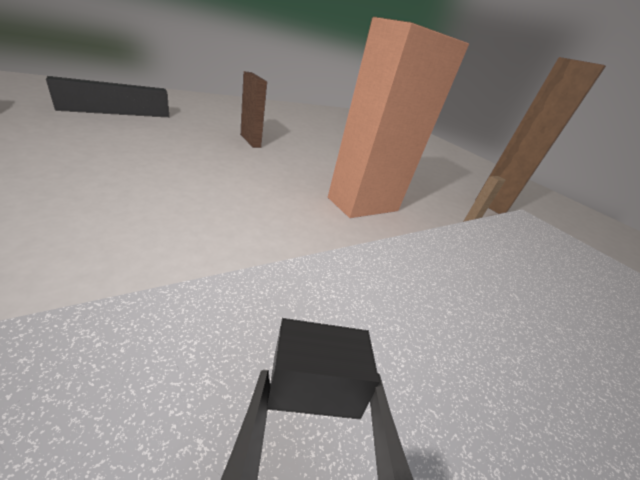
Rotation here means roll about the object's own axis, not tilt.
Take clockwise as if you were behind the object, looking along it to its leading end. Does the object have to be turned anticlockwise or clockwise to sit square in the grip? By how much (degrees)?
Anticlockwise, 11°
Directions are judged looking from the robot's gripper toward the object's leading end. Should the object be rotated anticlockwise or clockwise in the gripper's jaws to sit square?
Anticlockwise
